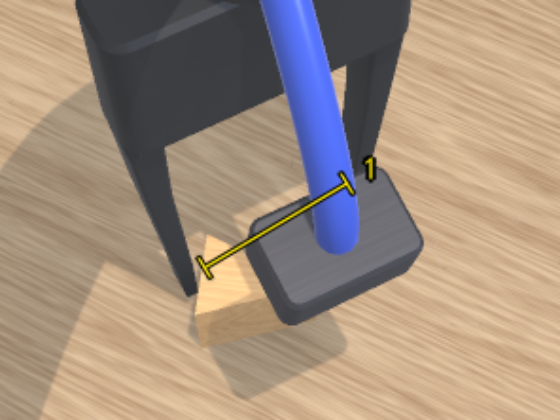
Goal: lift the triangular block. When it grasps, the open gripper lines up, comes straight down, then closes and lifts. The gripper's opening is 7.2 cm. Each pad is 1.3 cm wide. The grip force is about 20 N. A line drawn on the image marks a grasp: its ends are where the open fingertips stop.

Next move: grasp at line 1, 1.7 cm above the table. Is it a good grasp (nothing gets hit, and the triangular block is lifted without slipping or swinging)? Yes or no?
No
